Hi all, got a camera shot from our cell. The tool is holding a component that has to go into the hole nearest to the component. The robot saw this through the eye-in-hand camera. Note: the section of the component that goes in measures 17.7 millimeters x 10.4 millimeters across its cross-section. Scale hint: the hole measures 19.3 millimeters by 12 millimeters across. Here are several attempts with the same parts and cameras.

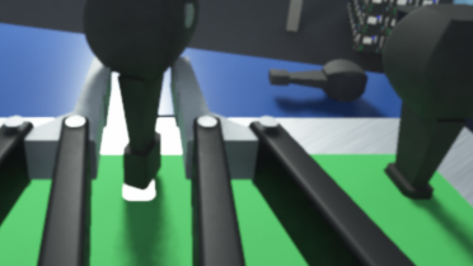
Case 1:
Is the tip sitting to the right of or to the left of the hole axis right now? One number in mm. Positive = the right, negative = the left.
+2
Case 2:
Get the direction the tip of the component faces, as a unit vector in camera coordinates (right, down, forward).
[0.00, 0.90, 0.44]
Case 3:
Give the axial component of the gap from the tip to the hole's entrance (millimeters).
2 mm

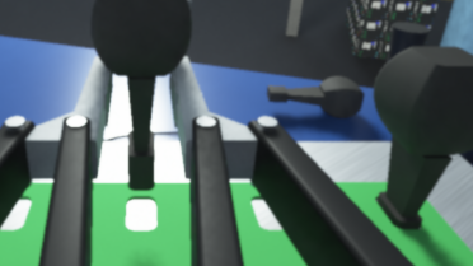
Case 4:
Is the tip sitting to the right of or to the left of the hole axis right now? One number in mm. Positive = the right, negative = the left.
0
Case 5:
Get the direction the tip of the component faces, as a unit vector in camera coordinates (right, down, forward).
[0.00, 0.91, 0.42]
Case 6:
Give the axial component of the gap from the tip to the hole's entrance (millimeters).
18 mm

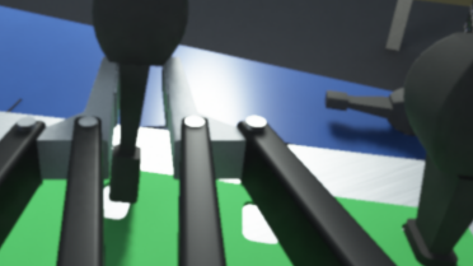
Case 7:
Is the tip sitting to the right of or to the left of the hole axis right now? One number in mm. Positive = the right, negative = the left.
+3
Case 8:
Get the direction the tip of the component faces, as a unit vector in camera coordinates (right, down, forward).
[-0.09, 0.99, 0.09]
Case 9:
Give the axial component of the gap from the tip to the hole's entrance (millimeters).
5 mm

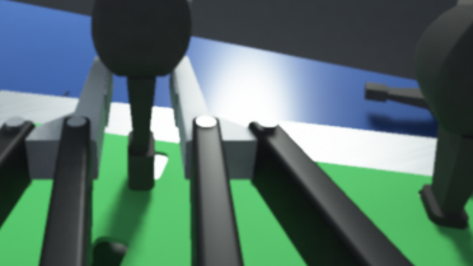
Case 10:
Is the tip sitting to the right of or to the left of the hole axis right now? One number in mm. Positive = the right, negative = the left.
-4
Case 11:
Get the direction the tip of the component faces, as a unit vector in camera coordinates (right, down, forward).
[0.00, 0.91, 0.42]
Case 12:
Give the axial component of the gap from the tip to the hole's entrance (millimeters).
2 mm

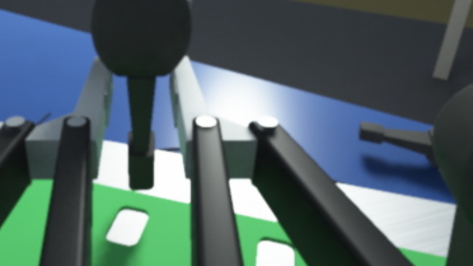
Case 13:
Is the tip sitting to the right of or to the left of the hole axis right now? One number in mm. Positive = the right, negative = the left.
+5
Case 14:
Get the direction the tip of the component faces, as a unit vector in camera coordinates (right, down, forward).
[0.00, 0.91, 0.42]
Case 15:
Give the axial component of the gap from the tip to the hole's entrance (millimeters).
10 mm

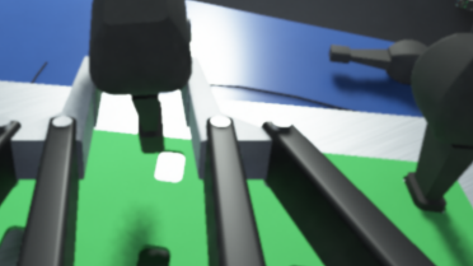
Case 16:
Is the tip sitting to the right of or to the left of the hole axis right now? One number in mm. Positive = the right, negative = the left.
-8
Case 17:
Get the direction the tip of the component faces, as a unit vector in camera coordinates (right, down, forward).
[0.08, 0.58, 0.81]
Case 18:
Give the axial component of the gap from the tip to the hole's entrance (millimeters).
16 mm

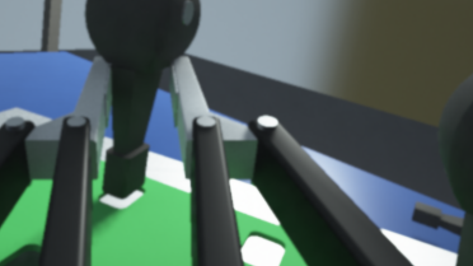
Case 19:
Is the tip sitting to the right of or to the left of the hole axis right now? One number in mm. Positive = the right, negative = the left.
0
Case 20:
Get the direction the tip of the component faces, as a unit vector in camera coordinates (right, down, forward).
[-0.12, 0.97, 0.23]
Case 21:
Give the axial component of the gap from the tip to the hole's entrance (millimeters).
2 mm

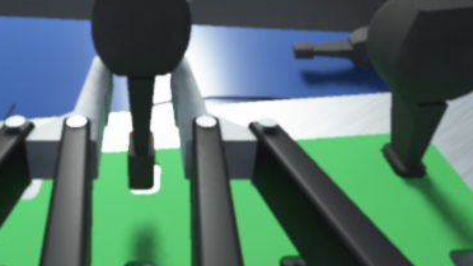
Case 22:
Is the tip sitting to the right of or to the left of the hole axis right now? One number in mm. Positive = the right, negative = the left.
-2
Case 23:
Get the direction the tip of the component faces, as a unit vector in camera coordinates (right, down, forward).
[0.00, 0.91, 0.42]
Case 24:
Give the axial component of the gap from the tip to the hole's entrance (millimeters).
12 mm
